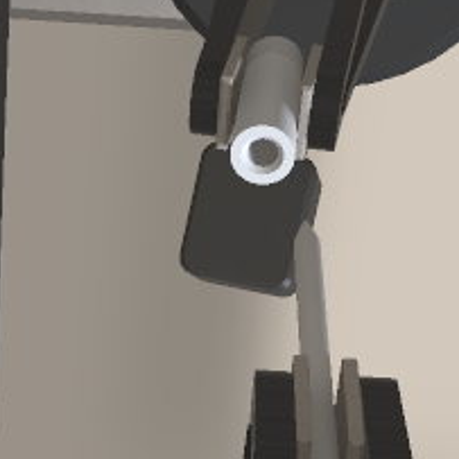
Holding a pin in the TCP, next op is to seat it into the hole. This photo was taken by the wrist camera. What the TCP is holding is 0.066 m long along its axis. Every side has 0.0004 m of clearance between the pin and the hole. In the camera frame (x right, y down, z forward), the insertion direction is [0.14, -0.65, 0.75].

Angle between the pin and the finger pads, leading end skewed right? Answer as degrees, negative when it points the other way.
-1

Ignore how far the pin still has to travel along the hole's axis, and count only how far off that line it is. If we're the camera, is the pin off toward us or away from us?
away from us

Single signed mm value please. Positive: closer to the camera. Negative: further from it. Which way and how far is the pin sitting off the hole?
-3.6

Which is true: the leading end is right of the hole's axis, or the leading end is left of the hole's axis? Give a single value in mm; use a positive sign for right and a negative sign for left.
6.7

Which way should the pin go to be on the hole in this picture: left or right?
left

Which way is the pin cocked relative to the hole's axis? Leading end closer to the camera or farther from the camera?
closer

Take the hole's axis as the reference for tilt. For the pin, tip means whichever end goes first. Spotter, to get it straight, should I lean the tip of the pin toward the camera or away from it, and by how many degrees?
Away from the camera, 2°

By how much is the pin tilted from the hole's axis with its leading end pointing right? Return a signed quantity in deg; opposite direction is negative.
-4

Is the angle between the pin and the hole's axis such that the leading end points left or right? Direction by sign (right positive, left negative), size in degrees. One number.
-4
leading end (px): [305, 221]
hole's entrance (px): [262, 155]
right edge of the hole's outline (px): [278, 156]
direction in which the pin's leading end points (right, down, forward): [0.06, -0.68, 0.73]
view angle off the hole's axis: 28 degrees
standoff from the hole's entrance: 10.7 mm
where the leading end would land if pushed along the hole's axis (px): [308, 182]
